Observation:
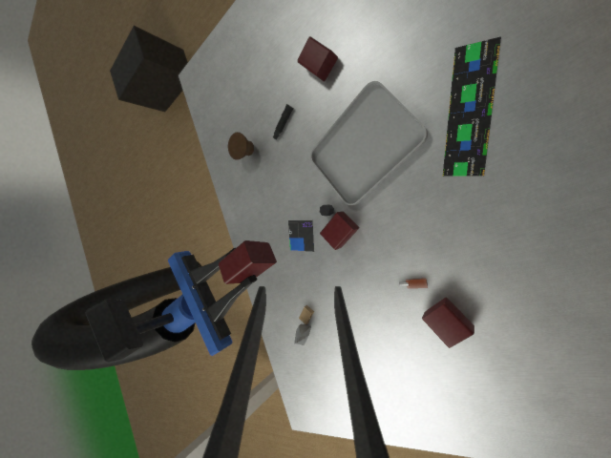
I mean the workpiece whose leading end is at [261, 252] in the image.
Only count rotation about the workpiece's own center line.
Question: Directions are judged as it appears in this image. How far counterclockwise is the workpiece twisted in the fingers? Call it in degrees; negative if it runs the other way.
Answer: -11
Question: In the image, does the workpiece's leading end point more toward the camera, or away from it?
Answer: toward
